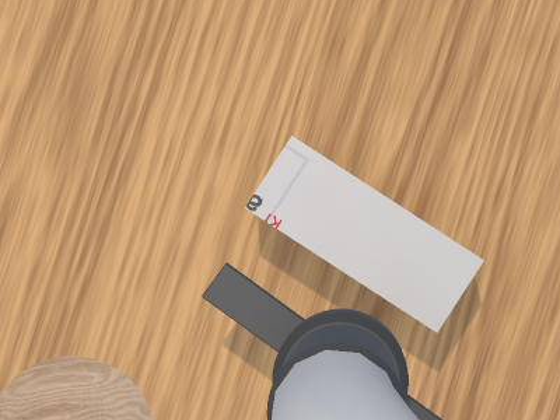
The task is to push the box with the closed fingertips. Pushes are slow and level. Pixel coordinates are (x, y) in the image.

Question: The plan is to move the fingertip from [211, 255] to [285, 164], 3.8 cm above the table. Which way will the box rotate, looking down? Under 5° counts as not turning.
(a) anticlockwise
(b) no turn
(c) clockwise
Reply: c
